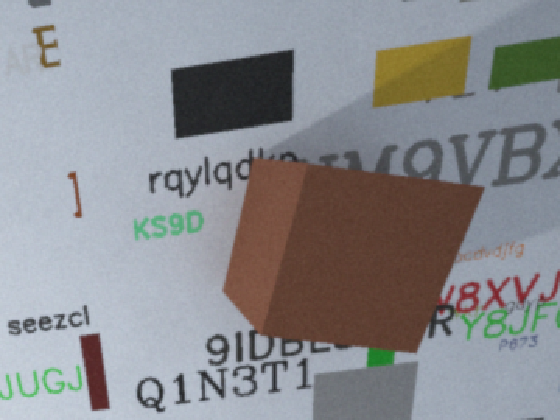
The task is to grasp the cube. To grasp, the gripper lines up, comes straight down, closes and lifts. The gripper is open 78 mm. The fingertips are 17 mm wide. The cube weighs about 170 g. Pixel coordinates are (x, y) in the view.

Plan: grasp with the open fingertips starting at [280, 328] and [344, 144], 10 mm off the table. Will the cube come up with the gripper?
Yes.
